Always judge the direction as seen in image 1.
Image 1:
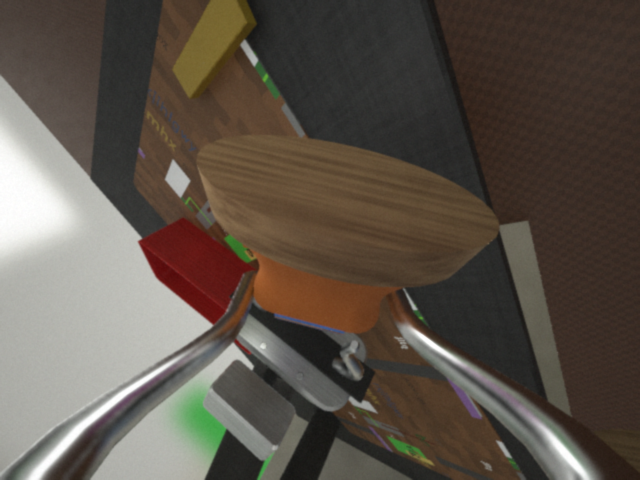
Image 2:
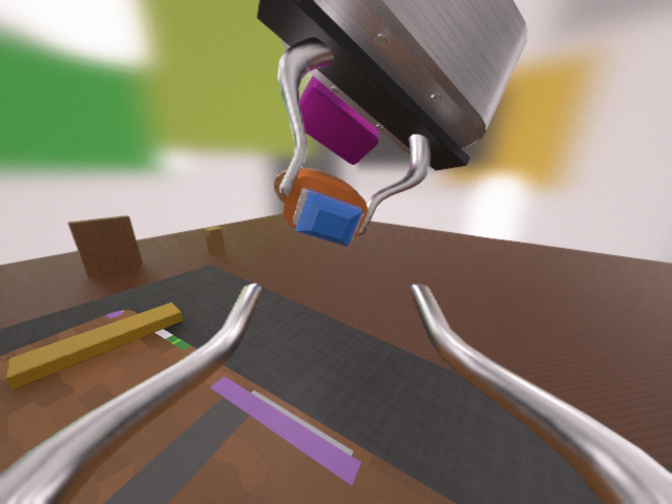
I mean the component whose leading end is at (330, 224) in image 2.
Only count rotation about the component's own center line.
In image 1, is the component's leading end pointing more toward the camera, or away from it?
Away

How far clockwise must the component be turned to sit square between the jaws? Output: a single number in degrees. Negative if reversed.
-12
